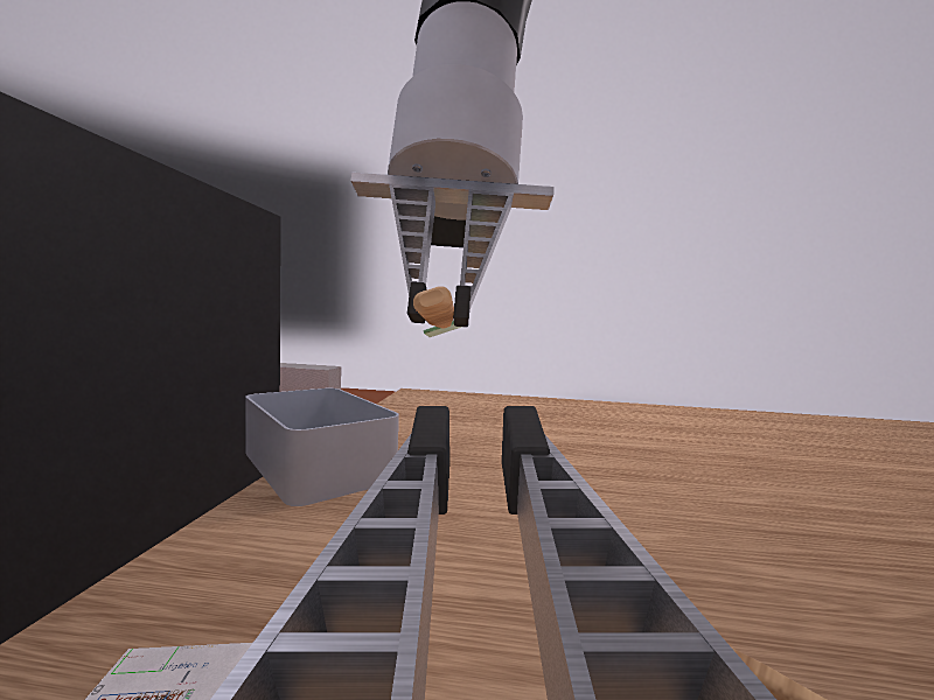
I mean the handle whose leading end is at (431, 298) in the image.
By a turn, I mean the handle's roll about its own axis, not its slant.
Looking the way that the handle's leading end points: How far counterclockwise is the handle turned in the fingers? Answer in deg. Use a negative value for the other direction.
-23
